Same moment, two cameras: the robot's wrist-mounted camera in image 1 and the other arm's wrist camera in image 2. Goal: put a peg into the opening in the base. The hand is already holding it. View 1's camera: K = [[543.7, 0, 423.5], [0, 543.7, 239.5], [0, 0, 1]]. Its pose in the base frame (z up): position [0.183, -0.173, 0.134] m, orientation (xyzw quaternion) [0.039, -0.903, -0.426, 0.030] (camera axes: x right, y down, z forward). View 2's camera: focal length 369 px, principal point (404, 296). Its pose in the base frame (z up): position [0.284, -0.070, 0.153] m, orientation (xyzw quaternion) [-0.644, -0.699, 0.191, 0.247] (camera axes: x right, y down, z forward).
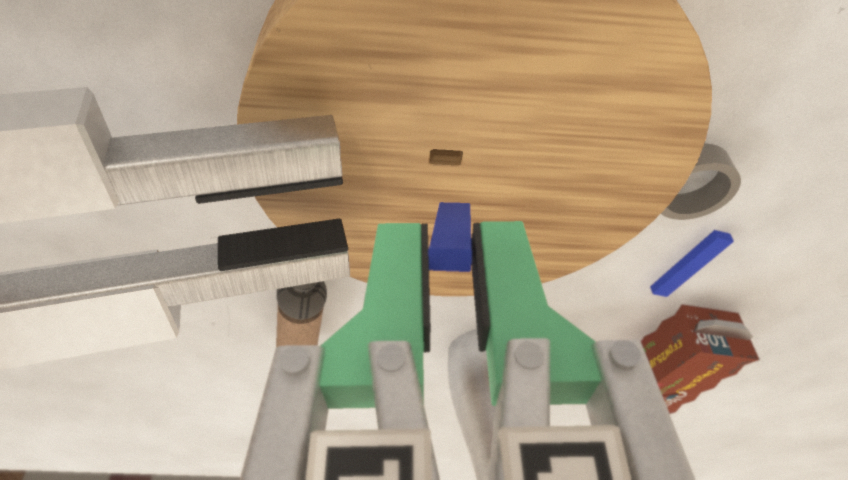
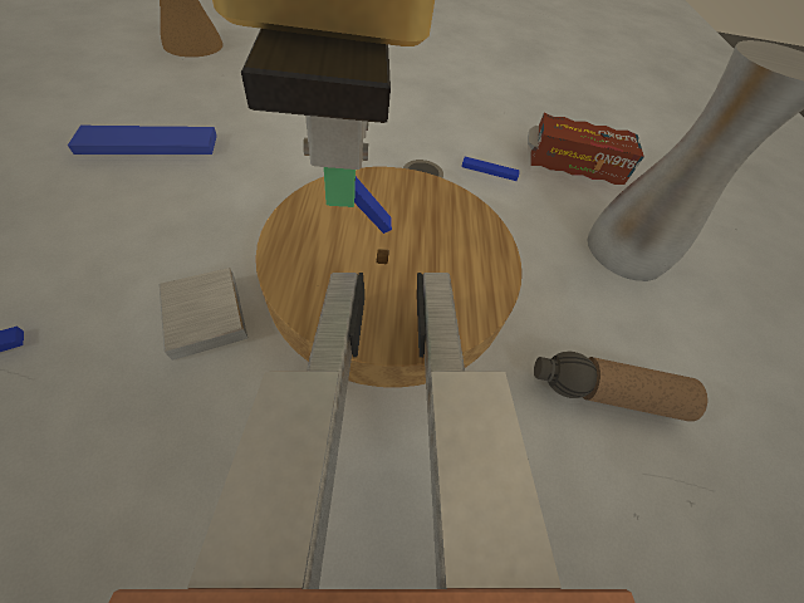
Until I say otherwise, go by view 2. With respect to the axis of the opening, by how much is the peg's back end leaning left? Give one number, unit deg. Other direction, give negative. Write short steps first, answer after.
Tip at (387, 224)
20 mm back along its center line: (361, 196)
If it were straight, that would be at (390, 187)
The difference has a component of 28.2 px left
At about 2.54 px/mm, that's 28.2 / 2.54 = 11.1 mm
Its back end leans asin(11.1 / 20) = 34° that way, so its tip points right
=> 34
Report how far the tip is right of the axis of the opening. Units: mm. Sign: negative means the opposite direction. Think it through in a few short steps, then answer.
Tip at (387, 224), opening at (382, 256)
Gap along the axis ≈ 18.9 mm
Pushed straight in, it lands at (384, 254)
Its miss has a component of 1.8 px right
Scale that way ≈ 2.1 px/mm
Offset = 1.8 / 2.1 = 0.9 mm
=> 0.9
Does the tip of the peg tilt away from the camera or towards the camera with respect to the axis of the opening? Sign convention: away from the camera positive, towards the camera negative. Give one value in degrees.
9
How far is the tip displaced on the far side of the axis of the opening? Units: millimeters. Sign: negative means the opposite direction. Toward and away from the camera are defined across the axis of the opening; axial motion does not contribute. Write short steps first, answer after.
View 2: tip at (387, 224), opening at (382, 256)
View 1: tip at (454, 211), opening at (445, 158)
Let g be the gap along the axis, d the offset away from view 2's camera, and s the offset to the right in view 2
s ≈ 0.9 mm
In view 2 it looks 13.7 mm out along the axis: 0.67 g + 0.74 d = 13.7
In view 1 it looks 1.3 mm across the axis (right is positive): 0.99 d - 0.15 s = 1.3
Solving: g = 18.8 mm, d = 1.4 mm
=> 1.4
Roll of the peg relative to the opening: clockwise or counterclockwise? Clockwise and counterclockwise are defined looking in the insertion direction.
counterclockwise
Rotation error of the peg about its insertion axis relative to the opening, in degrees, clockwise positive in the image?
-6
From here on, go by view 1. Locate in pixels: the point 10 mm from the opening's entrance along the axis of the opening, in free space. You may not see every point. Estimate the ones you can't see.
(447, 183)
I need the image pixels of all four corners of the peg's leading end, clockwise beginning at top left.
(439, 202), (470, 203), (469, 219), (438, 218)
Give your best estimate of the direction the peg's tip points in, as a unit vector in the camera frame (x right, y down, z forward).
[0.08, -0.28, 0.96]
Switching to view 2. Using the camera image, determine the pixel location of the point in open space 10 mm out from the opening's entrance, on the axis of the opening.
(383, 241)
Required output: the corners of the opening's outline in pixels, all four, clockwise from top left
(377, 248), (389, 249), (387, 264), (375, 262)
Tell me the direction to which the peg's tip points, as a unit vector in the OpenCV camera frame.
[0.47, 0.42, 0.78]
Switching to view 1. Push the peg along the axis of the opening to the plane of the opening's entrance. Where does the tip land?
(450, 160)
